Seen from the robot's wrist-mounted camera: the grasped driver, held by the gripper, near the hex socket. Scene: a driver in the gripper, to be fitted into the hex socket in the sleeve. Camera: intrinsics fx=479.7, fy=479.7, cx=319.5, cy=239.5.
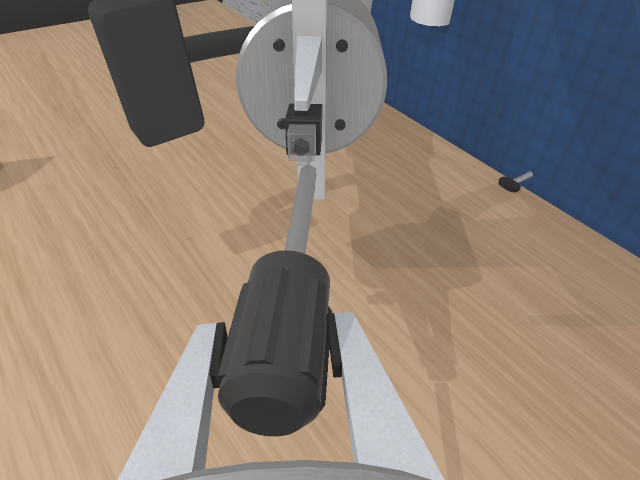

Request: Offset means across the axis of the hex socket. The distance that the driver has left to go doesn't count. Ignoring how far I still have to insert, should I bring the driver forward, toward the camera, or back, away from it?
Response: I should bring it forward.
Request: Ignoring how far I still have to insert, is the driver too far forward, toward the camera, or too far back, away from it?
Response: It's too far back.
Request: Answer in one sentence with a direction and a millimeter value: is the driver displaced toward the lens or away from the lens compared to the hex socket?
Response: It is displaced 7.6 mm away from the lens.
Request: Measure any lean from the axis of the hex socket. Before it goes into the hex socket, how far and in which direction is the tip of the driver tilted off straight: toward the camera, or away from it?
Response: 5° toward the camera
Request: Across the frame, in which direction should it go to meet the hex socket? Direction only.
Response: left
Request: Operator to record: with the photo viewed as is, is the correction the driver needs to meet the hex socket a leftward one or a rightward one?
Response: Leftward
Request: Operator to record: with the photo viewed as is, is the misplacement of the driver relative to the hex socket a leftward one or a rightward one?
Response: Rightward
